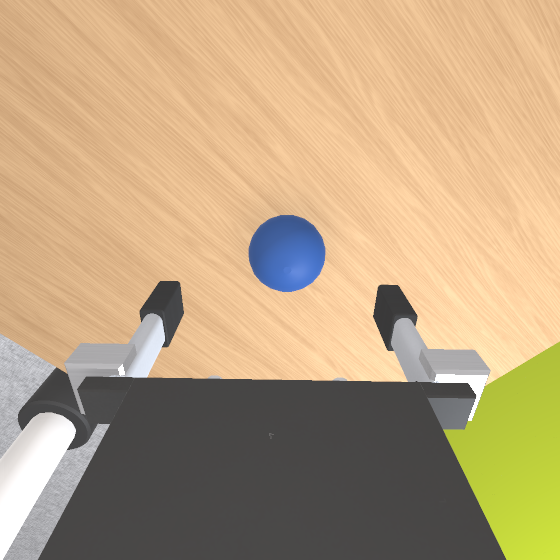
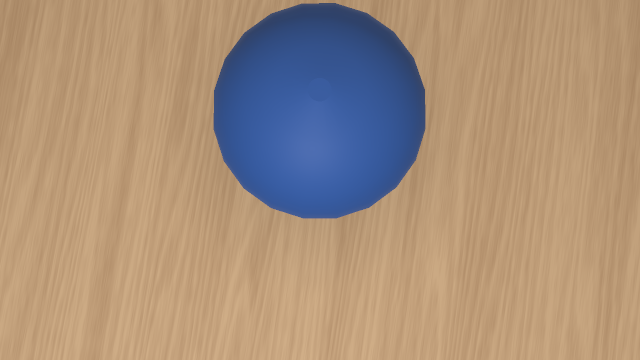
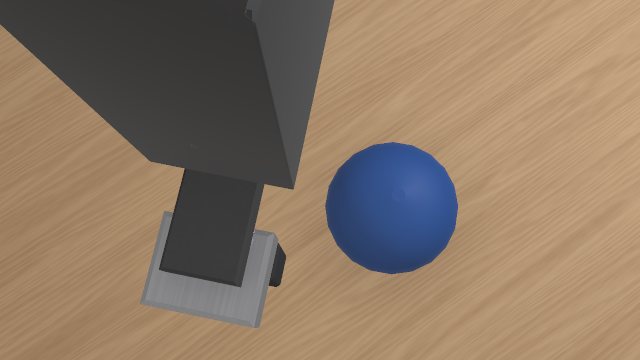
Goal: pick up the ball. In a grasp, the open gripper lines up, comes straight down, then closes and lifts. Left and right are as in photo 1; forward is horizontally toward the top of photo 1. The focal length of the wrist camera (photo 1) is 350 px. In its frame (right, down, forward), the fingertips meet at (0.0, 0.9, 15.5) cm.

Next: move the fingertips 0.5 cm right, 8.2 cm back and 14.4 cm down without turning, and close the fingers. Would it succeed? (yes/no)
no
